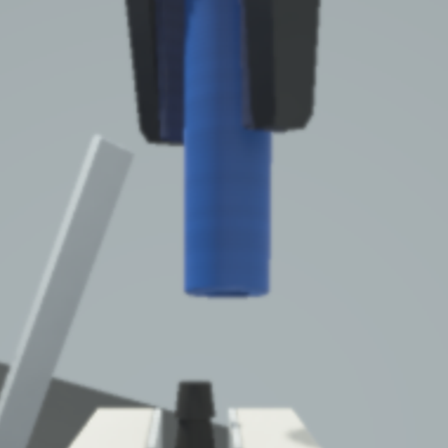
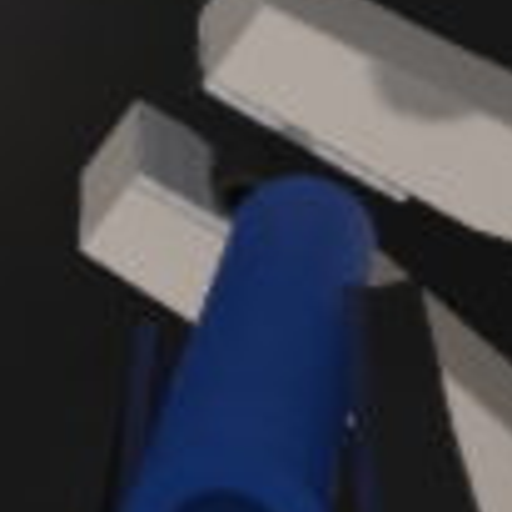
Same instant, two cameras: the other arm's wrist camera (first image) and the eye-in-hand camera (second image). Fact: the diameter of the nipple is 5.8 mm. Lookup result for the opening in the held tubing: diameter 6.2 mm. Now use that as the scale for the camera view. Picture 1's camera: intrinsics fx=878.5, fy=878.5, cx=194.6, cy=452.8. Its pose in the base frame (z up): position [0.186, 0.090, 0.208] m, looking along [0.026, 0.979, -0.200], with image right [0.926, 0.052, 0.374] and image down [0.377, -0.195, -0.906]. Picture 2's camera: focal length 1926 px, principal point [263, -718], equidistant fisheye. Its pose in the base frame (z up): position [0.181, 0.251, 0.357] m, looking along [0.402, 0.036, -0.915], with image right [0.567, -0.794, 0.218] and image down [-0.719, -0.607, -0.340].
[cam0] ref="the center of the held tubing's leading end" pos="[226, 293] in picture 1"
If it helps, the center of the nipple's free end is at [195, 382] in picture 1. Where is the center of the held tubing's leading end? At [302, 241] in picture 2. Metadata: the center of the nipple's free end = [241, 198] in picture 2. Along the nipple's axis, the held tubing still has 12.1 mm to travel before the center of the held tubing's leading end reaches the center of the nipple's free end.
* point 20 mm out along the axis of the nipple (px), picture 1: [195, 234]
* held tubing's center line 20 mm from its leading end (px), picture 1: [228, 139]
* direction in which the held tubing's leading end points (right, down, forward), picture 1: [-0.01, 1.00, 0.07]
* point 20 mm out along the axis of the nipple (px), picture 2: [235, 304]
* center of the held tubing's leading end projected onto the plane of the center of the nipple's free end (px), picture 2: [301, 181]
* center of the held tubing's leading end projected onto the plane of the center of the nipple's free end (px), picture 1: [226, 384]

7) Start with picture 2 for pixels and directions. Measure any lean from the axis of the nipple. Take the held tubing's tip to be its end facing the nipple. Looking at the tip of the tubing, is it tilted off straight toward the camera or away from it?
Away

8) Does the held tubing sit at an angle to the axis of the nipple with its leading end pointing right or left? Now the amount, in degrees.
right, 5.7 deg

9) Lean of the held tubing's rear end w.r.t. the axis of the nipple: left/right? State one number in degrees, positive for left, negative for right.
5.7

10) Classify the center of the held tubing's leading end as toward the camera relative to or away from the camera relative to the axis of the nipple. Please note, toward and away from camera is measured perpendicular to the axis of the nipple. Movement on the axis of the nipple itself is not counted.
toward

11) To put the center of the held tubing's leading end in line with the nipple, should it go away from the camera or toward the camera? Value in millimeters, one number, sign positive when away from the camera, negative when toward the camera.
1.7
